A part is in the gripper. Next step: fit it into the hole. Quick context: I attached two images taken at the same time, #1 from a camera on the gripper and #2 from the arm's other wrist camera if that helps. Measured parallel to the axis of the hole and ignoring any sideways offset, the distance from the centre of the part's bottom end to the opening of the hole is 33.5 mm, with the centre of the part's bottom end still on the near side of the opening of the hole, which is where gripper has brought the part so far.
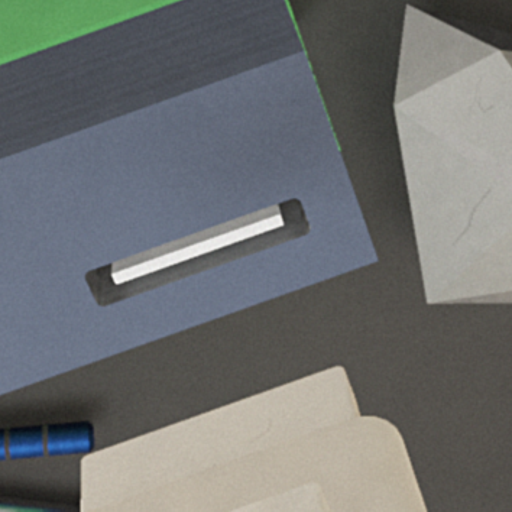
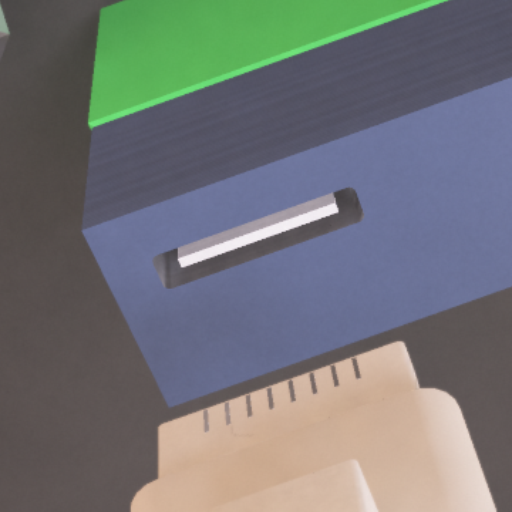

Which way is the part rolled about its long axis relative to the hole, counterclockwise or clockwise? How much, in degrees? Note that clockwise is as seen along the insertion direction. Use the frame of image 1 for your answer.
0 degrees
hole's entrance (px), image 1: (198, 252)
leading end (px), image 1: (218, 428)
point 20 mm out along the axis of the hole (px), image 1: (210, 347)
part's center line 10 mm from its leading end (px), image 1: (228, 496)
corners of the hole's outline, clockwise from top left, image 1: (82, 273), (298, 196), (312, 232), (99, 308)
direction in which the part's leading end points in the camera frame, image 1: [-0.14, -0.40, 0.90]
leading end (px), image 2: (286, 398)
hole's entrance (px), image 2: (258, 238)
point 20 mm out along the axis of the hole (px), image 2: (272, 326)
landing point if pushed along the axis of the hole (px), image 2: (260, 237)
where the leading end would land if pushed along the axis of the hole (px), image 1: (196, 254)
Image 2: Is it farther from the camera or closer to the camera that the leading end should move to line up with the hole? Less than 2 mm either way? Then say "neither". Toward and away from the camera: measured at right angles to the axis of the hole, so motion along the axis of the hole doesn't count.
neither
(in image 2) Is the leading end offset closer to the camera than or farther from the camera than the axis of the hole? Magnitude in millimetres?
0 mm
